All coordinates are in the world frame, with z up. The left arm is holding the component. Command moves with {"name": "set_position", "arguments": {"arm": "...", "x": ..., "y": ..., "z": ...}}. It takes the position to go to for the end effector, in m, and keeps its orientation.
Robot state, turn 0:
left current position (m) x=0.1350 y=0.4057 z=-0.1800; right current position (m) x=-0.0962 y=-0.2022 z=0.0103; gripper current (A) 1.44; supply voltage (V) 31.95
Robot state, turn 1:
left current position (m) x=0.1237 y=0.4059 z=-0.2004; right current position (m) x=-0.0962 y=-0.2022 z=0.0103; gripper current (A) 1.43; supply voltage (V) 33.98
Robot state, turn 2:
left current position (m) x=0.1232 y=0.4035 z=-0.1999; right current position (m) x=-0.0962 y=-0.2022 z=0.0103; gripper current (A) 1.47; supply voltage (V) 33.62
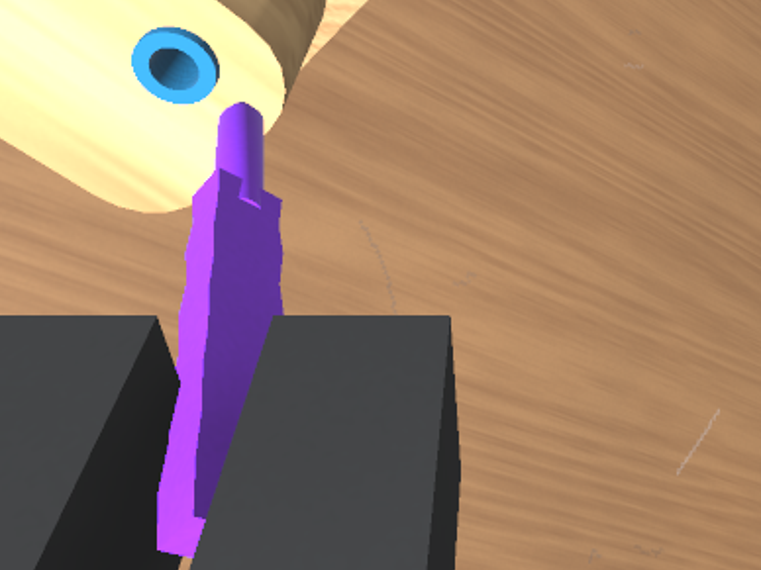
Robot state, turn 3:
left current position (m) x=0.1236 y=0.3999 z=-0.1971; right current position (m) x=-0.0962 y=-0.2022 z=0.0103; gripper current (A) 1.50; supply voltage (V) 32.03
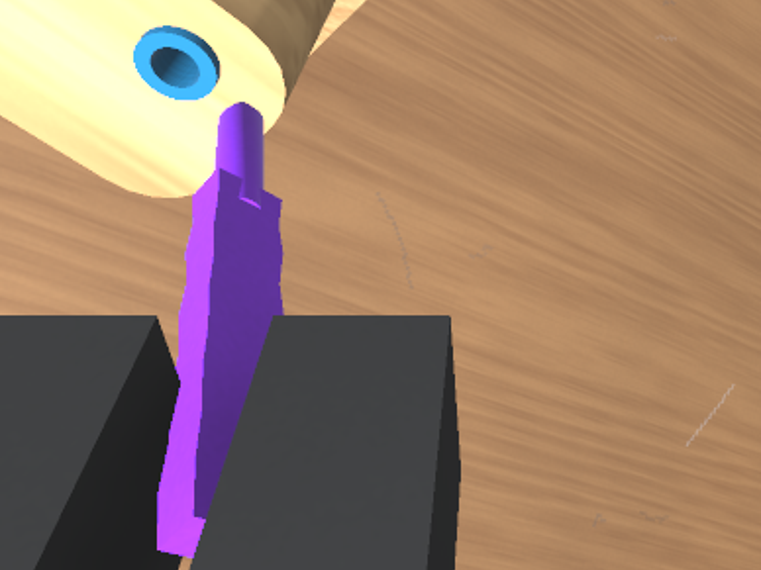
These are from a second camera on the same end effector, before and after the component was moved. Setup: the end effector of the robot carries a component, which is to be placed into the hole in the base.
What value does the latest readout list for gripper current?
1.50 A
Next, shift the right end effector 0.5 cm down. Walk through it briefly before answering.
Now at x=-0.0962 y=-0.2022 z=0.0103
Move by x=0.0000 y=0.0000 z=-0.0050
x: -0.0962 + 0.0000 = -0.0962
y: -0.2022 + 0.0000 = -0.2022
z: 0.0103 - 0.0050 = 0.0053
Final answer: {"name": "set_position", "arguments": {"arm": "right", "x": -0.0962, "y": -0.2022, "z": 0.0053}}
